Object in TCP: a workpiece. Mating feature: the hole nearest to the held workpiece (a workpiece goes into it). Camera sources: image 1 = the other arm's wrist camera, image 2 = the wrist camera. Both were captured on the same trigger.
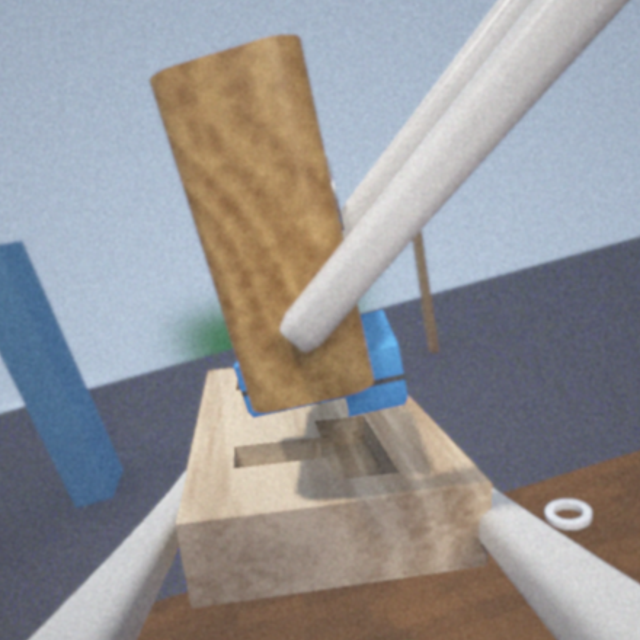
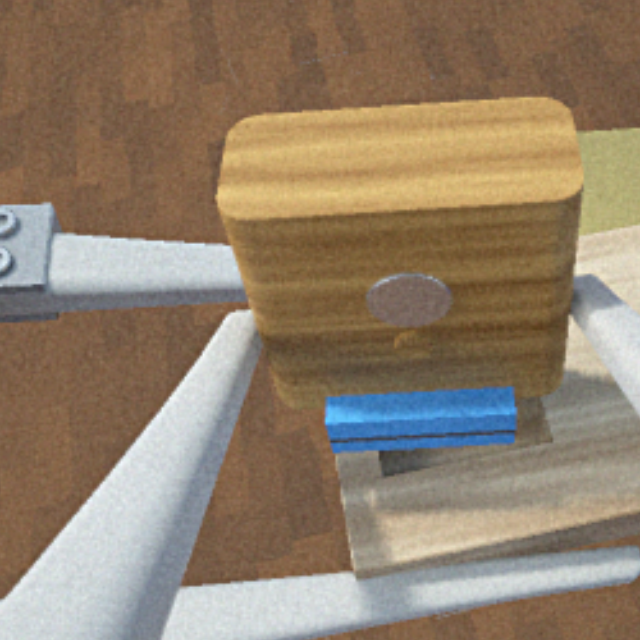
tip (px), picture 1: (325, 394)
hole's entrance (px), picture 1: (307, 448)
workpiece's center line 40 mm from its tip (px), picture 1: (260, 140)
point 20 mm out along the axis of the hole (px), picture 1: (299, 344)
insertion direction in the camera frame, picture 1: [0.06, 0.93, 0.37]
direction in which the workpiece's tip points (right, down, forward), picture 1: [0.24, 0.90, 0.37]
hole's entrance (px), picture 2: (449, 379)
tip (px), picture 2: (421, 375)
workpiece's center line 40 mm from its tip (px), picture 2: (402, 193)
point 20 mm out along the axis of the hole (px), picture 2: (448, 327)
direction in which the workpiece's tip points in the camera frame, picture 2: [0.07, 0.67, 0.74]
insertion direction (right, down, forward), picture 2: [0.04, 0.52, 0.85]
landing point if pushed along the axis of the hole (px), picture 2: (423, 404)
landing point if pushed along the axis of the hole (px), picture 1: (329, 457)

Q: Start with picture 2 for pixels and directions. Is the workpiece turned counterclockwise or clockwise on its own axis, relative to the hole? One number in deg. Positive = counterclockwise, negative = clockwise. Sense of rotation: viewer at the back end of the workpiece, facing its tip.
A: -9

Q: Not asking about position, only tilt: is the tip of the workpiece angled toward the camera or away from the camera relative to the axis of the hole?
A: toward

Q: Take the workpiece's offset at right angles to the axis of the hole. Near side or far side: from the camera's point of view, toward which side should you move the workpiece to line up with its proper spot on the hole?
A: Far side

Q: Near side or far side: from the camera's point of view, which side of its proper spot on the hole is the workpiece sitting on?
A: Near side

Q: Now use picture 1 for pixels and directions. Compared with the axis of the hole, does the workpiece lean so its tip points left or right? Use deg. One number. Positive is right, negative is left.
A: 10

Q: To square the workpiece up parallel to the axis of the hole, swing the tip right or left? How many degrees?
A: left, 10°
